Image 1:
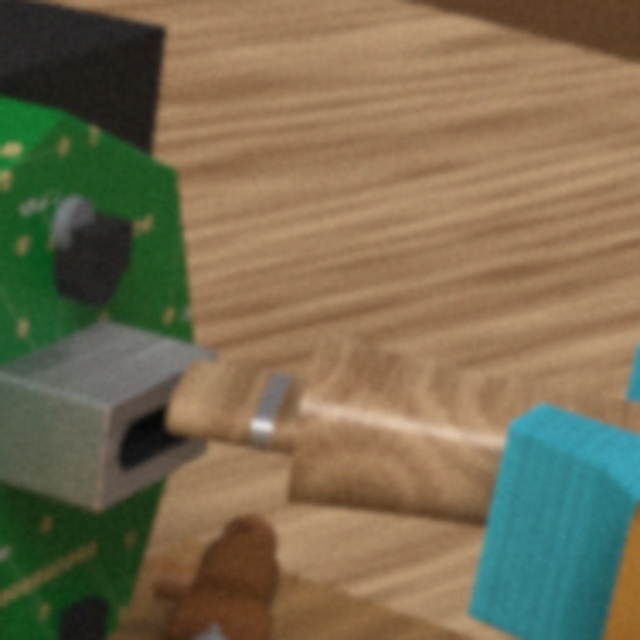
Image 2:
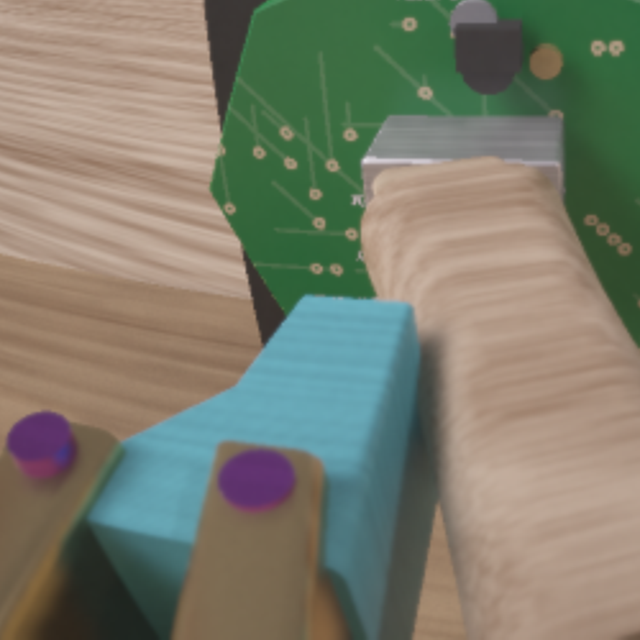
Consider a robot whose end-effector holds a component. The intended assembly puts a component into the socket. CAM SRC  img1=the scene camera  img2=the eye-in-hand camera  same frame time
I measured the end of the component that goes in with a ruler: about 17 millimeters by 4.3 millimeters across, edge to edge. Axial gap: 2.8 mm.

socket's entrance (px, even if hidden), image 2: (461, 206)
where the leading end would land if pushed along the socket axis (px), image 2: (444, 167)
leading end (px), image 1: (180, 394)
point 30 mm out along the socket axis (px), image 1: (407, 503)
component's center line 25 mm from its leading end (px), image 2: (486, 290)
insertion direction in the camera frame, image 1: [-0.81, -0.25, 0.53]
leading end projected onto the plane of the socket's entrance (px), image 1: (157, 387)

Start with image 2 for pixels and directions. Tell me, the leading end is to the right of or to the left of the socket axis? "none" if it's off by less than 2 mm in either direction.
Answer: left

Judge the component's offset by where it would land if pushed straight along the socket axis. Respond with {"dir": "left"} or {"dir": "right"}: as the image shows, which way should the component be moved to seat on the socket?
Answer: {"dir": "right"}
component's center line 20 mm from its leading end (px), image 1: (362, 427)
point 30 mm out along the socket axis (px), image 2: (420, 349)

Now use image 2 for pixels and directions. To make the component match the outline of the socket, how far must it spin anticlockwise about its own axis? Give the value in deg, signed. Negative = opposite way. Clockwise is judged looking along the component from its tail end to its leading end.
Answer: 0

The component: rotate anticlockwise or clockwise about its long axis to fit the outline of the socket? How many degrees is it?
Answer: 0 deg

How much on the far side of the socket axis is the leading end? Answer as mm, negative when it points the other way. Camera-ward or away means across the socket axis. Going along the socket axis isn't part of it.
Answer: -5

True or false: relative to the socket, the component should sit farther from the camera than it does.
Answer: True
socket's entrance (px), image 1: (160, 430)
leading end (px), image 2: (440, 177)
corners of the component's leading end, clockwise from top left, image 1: (194, 355), (189, 389), (165, 435), (170, 399)

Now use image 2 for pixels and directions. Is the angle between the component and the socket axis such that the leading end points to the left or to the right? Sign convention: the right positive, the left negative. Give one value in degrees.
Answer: -18

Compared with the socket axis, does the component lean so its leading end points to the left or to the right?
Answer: left

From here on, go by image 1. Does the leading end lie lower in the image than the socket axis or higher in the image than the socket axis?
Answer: higher

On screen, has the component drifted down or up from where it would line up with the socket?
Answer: Up
